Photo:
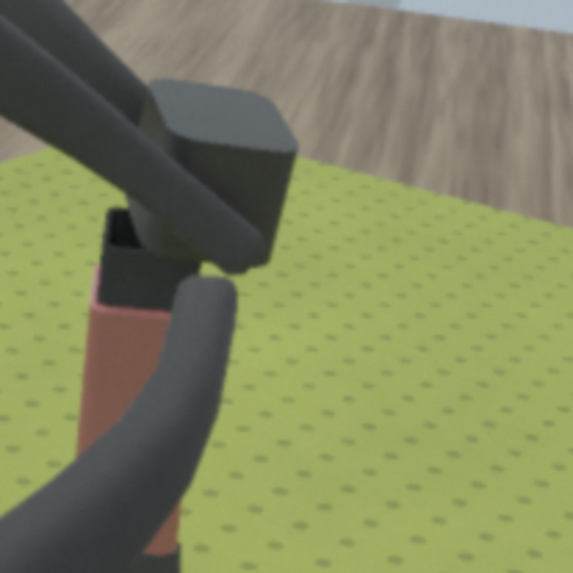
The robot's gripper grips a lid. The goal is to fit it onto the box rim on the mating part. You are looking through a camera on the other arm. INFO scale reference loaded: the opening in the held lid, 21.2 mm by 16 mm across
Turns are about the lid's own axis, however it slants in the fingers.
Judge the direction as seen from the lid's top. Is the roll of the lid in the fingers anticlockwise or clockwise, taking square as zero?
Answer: Anticlockwise
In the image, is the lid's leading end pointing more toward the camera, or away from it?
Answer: Away
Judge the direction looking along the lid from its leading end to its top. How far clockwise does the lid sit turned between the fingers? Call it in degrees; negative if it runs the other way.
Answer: 7
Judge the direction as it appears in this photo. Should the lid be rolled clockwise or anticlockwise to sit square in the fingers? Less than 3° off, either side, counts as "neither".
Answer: Clockwise
